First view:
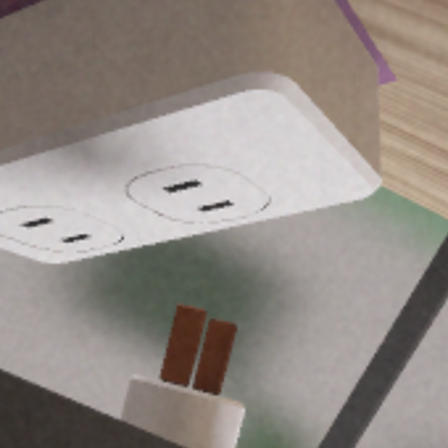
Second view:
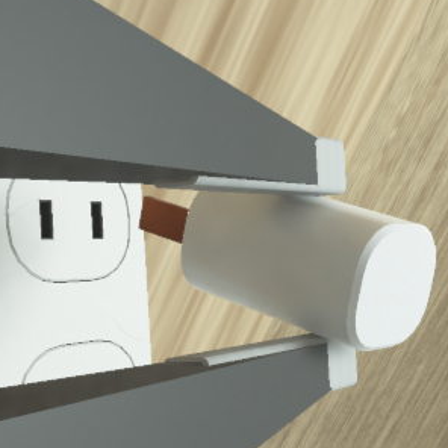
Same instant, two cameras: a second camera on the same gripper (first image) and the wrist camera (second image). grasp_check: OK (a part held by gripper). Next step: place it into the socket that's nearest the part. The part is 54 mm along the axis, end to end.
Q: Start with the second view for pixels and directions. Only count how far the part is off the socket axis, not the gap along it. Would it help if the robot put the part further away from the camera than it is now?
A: No

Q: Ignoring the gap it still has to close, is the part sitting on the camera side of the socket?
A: No

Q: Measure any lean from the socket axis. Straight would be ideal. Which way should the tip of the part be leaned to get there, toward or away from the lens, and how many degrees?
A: Toward the lens, 5°

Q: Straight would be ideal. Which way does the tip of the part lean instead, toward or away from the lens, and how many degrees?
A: Away from the lens, 5°

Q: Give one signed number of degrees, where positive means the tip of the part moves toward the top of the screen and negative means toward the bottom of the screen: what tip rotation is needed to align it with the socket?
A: -17

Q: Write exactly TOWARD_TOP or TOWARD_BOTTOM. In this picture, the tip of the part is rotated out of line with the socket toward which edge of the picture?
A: TOWARD_TOP
